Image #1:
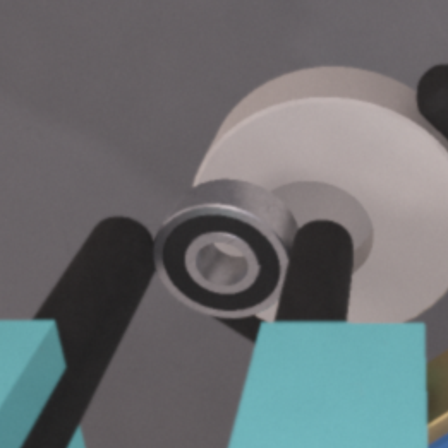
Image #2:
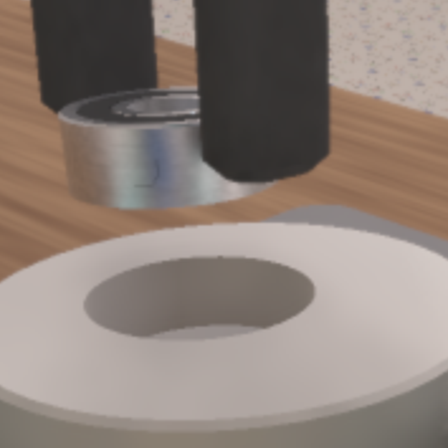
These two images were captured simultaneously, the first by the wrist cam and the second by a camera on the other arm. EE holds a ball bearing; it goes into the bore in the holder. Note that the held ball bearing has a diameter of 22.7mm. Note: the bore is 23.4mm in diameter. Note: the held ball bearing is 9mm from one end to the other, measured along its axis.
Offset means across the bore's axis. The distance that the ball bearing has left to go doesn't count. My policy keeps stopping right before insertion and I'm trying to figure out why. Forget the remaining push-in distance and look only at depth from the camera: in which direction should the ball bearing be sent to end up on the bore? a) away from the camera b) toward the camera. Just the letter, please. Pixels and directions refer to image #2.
b

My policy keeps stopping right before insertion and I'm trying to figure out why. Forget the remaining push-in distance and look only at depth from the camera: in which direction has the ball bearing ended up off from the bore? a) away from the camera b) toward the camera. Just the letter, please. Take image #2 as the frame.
a

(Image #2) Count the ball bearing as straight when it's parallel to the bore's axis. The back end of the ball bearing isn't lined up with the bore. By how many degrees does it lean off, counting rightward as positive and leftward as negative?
-2°

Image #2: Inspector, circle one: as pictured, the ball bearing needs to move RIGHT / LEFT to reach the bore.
Right

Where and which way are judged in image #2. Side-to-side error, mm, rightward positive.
-1.9 mm
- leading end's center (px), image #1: [235, 235]
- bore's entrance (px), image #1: [311, 235]
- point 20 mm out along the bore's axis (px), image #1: [298, 299]
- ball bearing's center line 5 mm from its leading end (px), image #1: [227, 251]
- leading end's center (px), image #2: [177, 181]
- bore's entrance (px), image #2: [203, 294]
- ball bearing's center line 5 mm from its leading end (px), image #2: [172, 137]
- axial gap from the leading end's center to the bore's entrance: 8.8 mm
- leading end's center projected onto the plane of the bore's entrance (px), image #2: [182, 254]
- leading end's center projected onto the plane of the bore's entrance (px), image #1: [244, 210]

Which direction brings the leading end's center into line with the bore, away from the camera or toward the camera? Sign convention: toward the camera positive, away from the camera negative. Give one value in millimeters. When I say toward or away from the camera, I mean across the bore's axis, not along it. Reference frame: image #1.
-1.6

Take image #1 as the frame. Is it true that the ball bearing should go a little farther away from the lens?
Yes

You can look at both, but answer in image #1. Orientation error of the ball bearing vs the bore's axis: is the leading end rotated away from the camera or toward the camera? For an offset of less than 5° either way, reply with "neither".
neither
